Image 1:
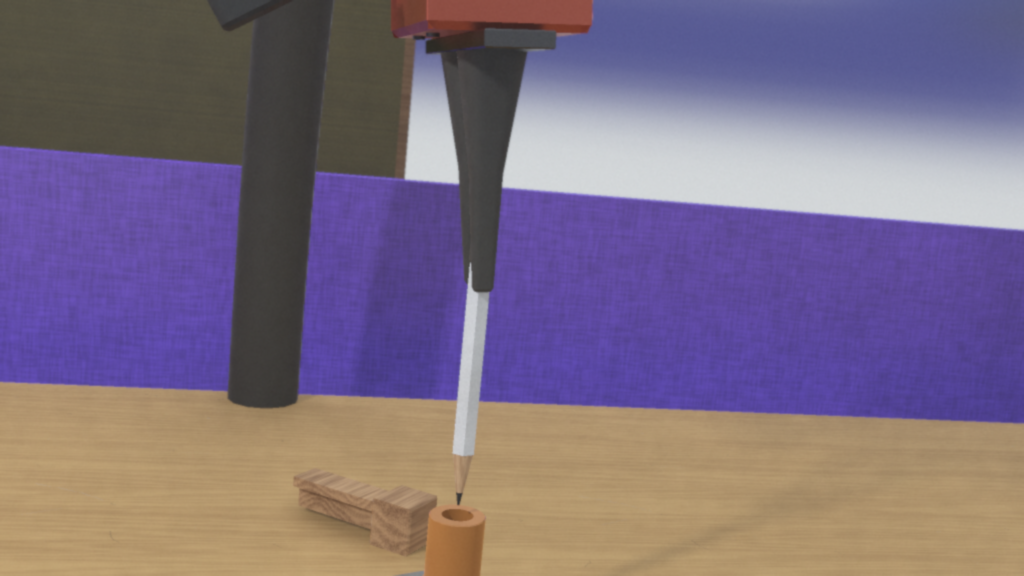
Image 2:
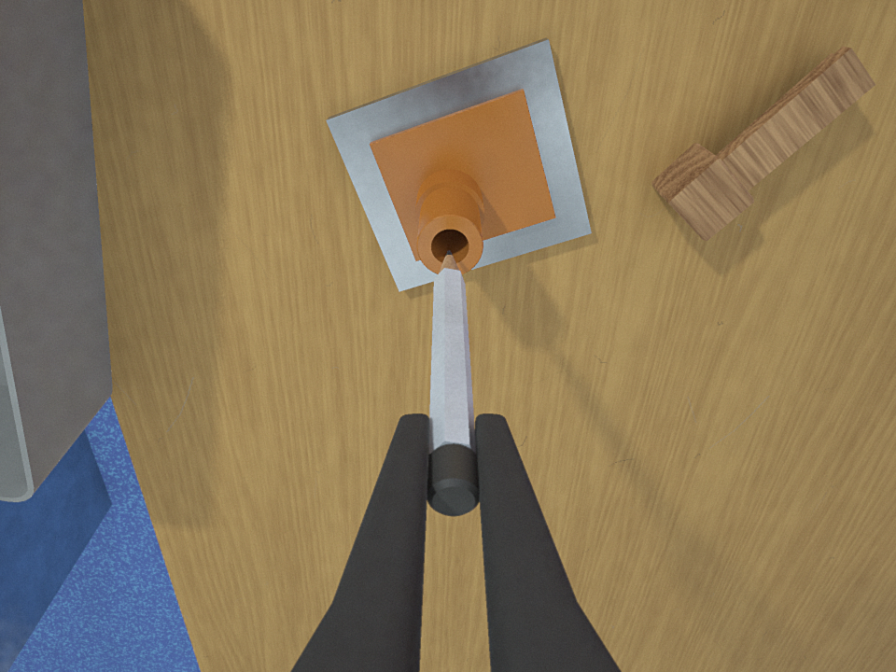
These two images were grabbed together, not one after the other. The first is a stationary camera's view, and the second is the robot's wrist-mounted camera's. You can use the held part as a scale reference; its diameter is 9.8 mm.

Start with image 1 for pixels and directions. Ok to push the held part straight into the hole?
Yes. It's lined up and straight, so slide it straight in.
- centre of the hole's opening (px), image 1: (457, 514)
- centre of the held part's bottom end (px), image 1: (458, 505)
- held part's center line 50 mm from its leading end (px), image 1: (469, 385)
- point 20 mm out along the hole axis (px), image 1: (461, 468)
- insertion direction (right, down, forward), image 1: [-0.10, 0.98, 0.17]
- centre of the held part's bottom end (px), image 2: (449, 251)
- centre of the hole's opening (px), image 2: (450, 246)
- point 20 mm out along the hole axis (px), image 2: (450, 272)
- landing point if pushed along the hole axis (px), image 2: (449, 246)
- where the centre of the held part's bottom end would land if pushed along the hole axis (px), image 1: (457, 515)
